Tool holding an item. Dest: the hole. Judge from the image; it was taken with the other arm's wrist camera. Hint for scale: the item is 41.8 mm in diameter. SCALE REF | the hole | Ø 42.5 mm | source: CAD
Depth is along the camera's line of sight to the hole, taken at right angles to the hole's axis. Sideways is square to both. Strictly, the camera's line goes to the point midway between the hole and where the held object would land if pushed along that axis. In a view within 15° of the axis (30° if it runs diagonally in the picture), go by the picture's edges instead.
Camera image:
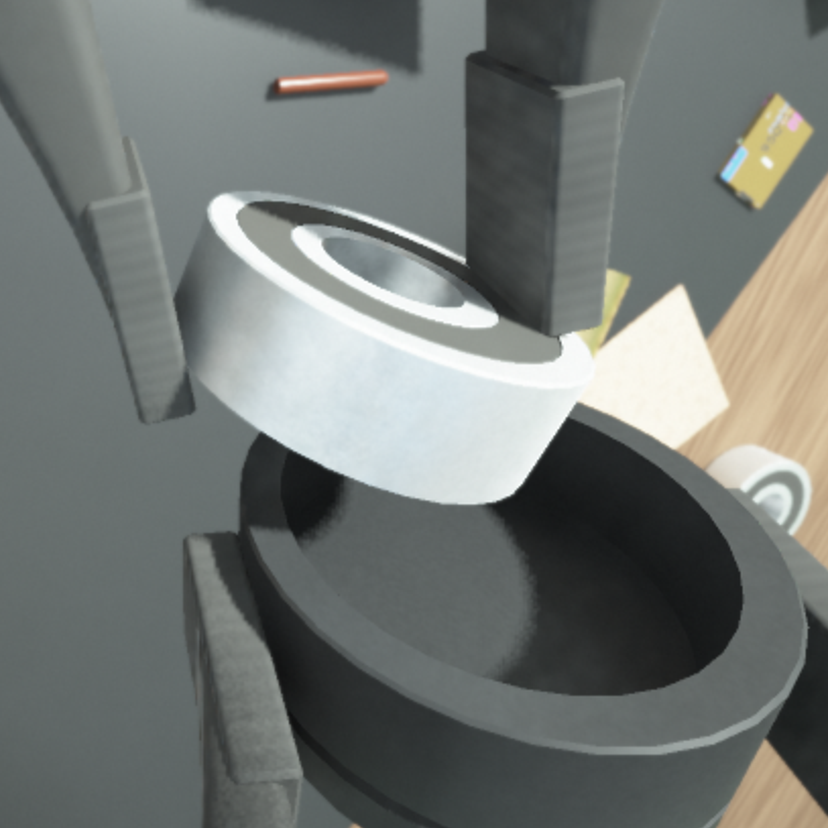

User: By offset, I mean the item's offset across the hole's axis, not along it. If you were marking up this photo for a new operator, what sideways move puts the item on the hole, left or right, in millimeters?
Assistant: Right, 17 mm
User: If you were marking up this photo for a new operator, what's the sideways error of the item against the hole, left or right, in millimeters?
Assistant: Left, 17 mm
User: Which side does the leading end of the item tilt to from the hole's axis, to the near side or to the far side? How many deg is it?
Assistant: Near side, 11°
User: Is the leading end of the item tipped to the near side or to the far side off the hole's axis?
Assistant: Near side
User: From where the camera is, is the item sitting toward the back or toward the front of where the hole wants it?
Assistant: back
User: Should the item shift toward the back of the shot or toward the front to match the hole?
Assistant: Toward the front
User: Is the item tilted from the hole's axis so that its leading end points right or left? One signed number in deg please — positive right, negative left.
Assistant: -18
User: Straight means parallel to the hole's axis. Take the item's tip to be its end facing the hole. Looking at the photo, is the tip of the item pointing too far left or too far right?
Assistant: It's pointing too far left.
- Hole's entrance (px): (487,506)
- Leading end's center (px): (339,373)
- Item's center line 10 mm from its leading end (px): (377,299)
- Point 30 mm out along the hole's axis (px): (544,249)
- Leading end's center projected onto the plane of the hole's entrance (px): (333,436)
